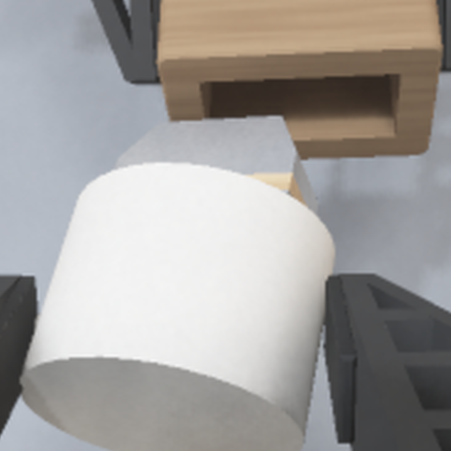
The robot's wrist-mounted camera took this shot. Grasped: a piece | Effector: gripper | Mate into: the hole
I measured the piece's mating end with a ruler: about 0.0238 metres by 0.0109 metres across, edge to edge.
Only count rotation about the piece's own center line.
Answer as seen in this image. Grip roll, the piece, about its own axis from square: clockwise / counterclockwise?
counterclockwise

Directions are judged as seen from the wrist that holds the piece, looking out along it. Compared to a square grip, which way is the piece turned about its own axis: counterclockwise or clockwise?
counterclockwise
